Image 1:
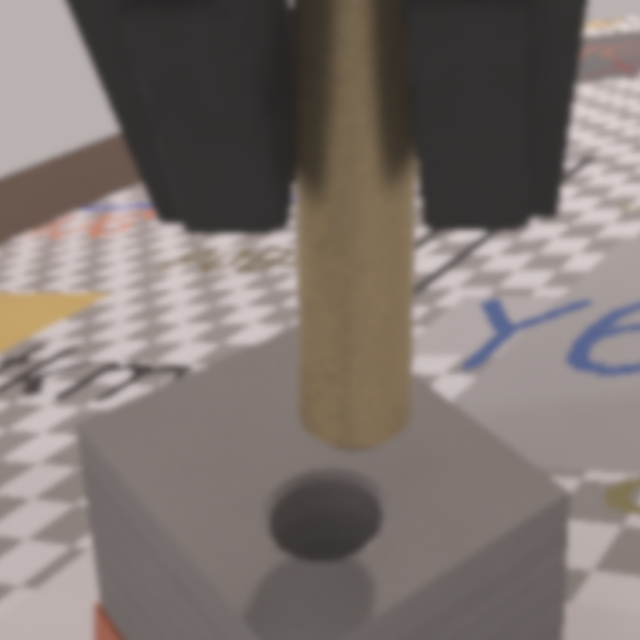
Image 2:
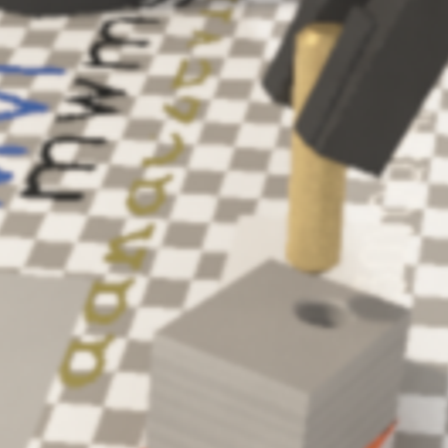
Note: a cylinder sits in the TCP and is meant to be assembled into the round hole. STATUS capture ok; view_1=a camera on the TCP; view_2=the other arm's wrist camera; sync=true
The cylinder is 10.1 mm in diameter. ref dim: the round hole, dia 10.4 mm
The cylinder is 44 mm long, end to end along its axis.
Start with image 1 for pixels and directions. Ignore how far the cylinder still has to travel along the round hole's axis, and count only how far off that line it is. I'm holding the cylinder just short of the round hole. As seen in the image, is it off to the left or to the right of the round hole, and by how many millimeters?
To the right, 3 mm
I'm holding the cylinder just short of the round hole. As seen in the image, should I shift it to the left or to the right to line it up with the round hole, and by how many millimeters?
To the left, 3 mm
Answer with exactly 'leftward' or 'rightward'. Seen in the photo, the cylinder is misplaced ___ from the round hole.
rightward
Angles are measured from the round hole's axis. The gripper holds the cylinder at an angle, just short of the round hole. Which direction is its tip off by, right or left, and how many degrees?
Left, 2 degrees
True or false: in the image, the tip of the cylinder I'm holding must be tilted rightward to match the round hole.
True
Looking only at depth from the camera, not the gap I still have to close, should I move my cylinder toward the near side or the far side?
Toward the near side.
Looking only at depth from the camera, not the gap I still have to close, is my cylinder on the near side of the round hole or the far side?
It's on the far side.
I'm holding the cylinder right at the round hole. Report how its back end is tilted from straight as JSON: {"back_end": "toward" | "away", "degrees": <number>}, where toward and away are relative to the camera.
{"back_end": "away", "degrees": 3}
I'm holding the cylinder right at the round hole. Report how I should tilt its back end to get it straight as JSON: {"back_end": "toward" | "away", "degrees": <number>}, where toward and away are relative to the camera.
{"back_end": "toward", "degrees": 3}
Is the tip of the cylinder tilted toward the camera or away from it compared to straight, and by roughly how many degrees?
Toward the camera, 3°
